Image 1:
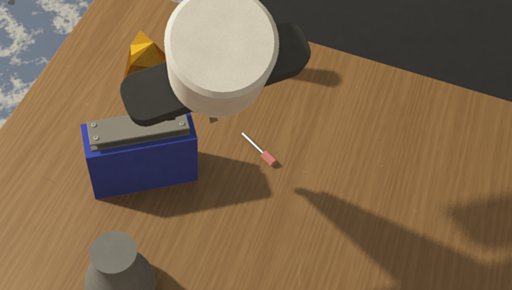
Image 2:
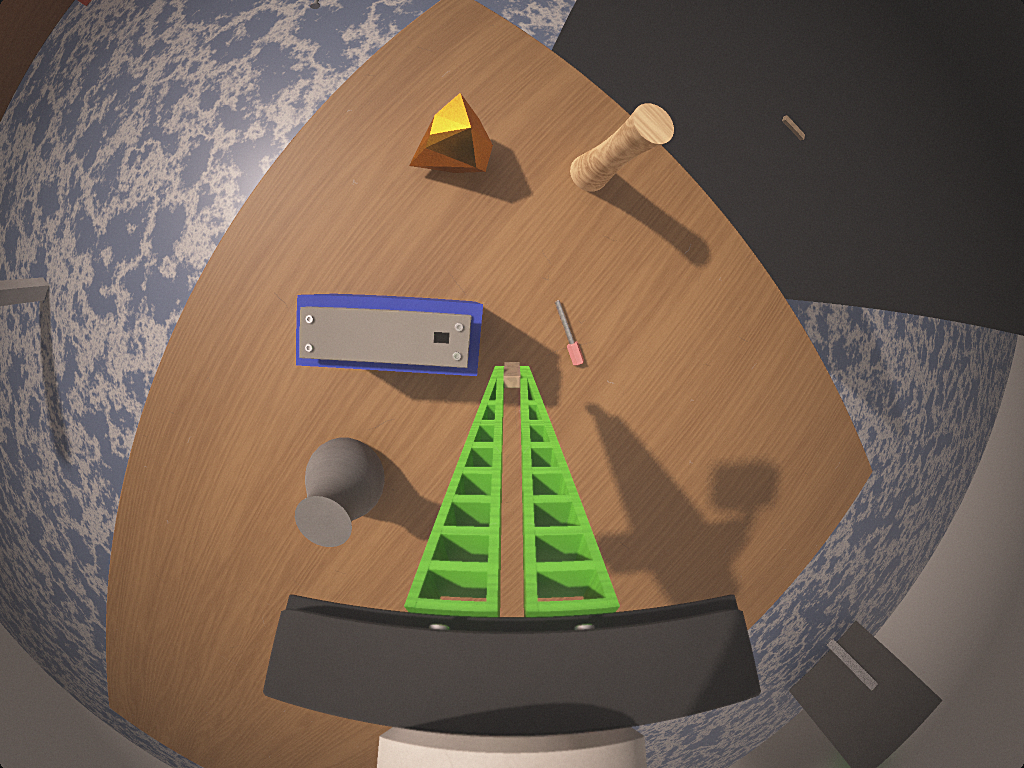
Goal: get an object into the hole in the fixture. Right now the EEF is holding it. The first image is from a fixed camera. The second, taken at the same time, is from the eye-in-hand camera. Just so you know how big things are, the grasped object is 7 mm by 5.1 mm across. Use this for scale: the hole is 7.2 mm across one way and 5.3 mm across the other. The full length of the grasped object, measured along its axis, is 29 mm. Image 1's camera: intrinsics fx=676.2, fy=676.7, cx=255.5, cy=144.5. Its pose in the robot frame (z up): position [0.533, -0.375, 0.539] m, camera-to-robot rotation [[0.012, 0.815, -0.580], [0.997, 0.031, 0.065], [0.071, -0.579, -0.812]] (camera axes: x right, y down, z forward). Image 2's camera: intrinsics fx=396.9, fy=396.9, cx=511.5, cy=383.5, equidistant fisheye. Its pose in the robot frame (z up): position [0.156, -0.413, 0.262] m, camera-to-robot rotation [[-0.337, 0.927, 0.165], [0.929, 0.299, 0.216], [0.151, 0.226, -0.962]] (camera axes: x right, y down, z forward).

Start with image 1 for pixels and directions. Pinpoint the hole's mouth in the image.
[171, 118]
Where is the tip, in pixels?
[213, 120]
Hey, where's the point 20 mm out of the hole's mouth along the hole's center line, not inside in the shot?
[170, 103]
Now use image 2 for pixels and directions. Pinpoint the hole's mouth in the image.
[441, 337]
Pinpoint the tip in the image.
[511, 367]
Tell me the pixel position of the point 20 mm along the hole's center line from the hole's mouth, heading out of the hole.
[440, 343]
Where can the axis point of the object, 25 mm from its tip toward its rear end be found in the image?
[511, 379]
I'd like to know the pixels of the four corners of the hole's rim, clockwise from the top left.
[434, 331], [449, 332], [448, 343], [433, 342]
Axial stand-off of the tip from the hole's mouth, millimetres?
2.0 mm
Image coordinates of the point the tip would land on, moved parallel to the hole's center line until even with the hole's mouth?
[511, 366]
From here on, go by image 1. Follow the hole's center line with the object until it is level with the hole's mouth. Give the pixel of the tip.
[213, 121]
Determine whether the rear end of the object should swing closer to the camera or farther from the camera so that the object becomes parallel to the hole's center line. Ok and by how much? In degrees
Can't tell exactly from this view: somewhere between 16° closer and 15° farther. I'd look again from closer, or from another side.
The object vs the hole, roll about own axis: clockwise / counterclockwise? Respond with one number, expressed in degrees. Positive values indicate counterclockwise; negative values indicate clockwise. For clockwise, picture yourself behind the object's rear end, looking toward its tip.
6
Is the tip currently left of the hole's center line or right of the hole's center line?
Right
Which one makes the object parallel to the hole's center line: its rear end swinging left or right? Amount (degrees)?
Can't tell exactly from this view: somewhere between 1° left and 30° right. A closer look or another angle would help.
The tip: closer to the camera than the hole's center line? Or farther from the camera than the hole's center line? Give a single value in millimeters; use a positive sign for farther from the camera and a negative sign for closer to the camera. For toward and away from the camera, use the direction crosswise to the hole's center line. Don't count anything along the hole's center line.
-4.2
